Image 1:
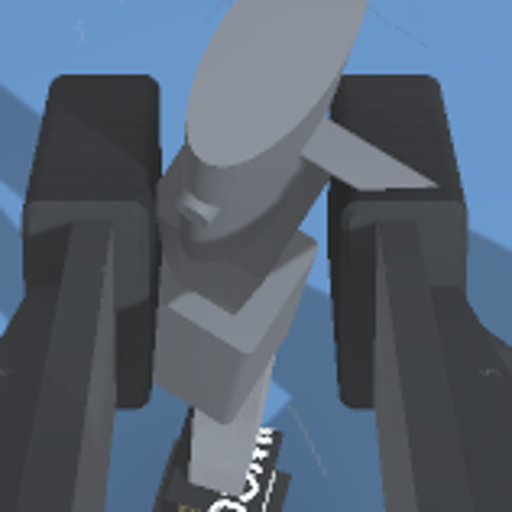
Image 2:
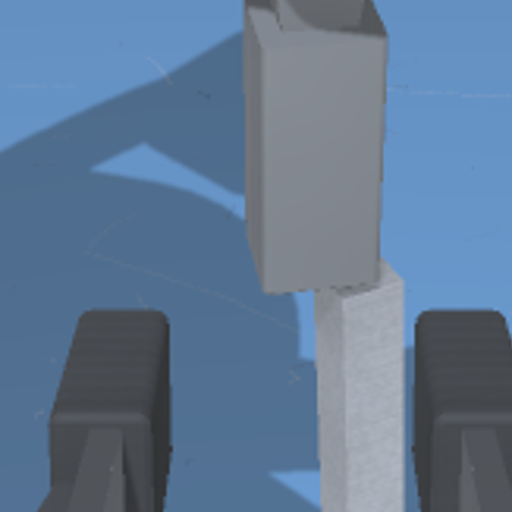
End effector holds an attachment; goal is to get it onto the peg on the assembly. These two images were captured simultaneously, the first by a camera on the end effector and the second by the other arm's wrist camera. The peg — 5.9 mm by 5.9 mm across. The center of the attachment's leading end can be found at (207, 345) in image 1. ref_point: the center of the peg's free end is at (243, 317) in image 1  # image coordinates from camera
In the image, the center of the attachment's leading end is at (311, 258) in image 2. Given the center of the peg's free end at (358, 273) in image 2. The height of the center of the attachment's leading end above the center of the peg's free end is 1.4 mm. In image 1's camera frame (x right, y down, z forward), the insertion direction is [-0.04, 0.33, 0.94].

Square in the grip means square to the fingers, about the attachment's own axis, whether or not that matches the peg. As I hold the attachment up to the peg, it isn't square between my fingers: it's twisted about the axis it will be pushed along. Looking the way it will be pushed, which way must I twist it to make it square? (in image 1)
Counterclockwise
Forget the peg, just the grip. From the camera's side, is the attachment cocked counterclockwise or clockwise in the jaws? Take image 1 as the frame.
clockwise
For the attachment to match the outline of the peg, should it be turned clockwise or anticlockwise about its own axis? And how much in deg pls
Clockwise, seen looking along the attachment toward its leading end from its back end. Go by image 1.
Anticlockwise, 15.0°
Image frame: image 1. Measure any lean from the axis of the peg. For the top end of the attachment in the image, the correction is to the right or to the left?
left
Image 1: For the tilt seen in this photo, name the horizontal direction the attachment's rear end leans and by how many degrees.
Right, 2.3°
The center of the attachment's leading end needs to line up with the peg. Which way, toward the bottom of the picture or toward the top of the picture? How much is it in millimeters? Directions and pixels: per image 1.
Up, 3 mm
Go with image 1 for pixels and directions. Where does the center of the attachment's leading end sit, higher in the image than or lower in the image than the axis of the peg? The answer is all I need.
Lower
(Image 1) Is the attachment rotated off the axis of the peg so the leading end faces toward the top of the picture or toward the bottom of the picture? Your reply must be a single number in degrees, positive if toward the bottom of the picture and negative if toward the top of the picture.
+1.0
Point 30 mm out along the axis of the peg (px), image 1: (258, 212)
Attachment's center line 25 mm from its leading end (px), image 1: (228, 257)
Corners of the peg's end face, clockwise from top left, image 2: (312, 265), (372, 247), (404, 280), (342, 299)
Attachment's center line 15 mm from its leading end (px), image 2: (313, 107)
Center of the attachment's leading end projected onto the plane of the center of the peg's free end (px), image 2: (311, 271)
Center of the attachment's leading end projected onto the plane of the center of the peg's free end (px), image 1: (207, 349)
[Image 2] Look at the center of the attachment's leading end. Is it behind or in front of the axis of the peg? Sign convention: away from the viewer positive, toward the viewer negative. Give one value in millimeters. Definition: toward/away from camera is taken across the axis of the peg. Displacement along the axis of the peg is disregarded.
0
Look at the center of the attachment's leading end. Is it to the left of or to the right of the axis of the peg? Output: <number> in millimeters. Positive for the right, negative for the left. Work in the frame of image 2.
-4
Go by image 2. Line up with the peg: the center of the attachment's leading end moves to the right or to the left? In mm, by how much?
Right, 4 mm
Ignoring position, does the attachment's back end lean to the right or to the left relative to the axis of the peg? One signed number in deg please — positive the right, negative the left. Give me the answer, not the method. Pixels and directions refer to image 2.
+2.3
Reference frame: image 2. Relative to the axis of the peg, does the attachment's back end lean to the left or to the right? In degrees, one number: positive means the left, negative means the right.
-2.3
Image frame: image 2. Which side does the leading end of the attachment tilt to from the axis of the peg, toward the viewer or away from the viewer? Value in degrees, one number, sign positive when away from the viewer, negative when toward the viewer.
+1.0
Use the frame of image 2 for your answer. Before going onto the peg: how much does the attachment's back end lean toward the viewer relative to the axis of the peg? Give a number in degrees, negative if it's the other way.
+1.0
